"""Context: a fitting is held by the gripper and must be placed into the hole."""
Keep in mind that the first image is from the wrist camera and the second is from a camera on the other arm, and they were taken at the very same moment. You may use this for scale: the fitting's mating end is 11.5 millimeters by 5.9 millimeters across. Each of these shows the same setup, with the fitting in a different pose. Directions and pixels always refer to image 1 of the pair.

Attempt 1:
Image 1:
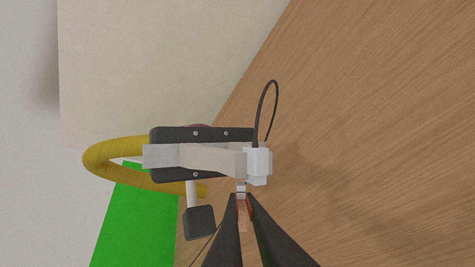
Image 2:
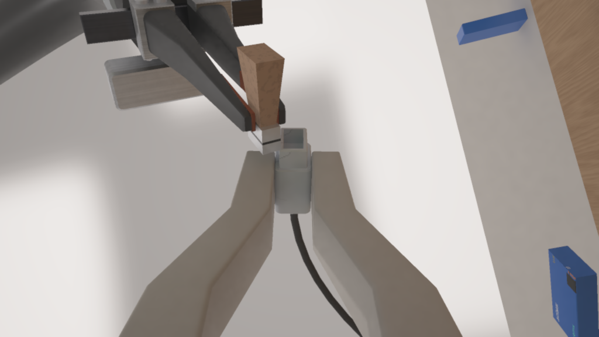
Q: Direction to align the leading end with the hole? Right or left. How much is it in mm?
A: 9.7 mm right
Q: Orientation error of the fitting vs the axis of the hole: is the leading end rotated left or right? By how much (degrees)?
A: 0°
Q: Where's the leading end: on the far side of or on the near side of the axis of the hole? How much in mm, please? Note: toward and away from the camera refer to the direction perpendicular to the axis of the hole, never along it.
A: 1.3 mm to the near side
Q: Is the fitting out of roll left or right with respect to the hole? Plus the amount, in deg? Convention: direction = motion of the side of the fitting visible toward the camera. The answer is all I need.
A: 27° left
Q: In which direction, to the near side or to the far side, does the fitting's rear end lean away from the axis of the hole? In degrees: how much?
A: 0°

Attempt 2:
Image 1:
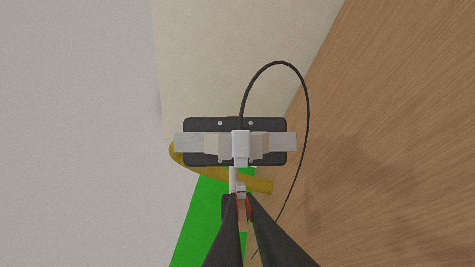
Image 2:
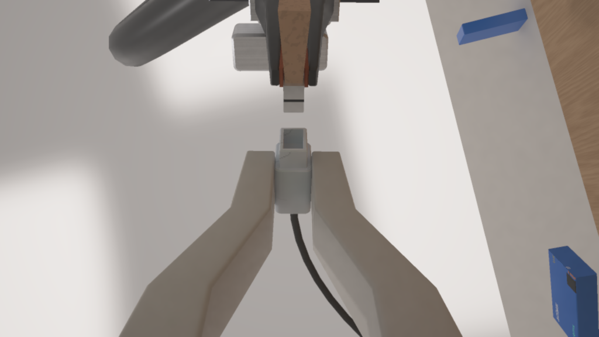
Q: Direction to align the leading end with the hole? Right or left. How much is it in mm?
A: 0.0 mm
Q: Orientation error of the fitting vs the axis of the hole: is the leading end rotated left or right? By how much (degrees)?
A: 0°
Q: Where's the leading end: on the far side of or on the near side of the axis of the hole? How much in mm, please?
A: 0.0 mm
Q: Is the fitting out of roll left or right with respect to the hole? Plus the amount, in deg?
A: 0°
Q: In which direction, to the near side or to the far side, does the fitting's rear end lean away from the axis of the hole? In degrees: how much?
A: 0°

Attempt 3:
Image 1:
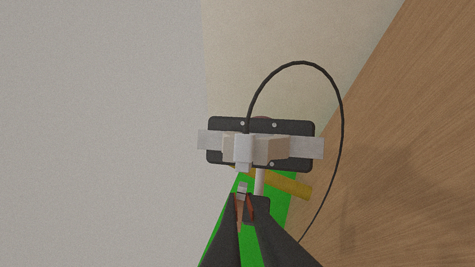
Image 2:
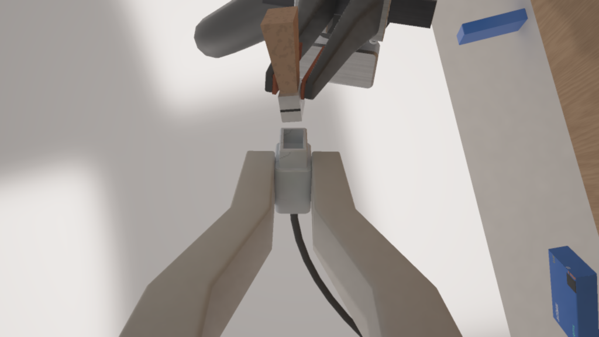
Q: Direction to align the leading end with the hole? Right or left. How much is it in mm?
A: 0.4 mm left
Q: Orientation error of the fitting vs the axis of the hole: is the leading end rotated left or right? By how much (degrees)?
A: 8° right
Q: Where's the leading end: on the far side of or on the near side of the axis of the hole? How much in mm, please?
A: 1.5 mm to the far side
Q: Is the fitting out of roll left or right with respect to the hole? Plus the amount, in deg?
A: 5° right
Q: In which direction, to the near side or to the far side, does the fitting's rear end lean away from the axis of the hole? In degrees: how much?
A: 2° to the far side

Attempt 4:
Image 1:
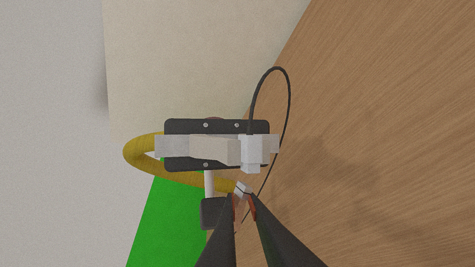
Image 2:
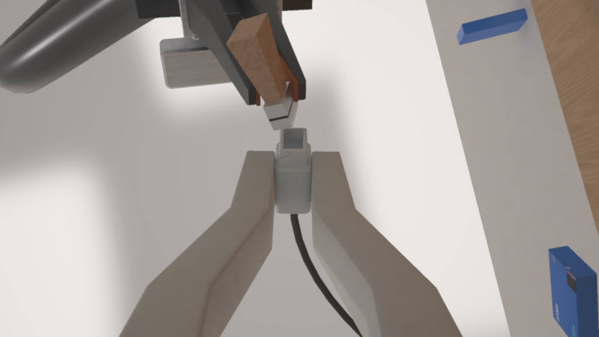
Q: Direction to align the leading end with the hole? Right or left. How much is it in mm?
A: 3.1 mm right
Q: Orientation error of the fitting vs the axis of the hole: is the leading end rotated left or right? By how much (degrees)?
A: 21° right
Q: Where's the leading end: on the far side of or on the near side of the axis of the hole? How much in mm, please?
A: 2.6 mm to the far side
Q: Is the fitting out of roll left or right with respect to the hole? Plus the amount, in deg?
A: 10° right
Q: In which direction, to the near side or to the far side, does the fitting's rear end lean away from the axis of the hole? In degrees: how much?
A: 3° to the near side
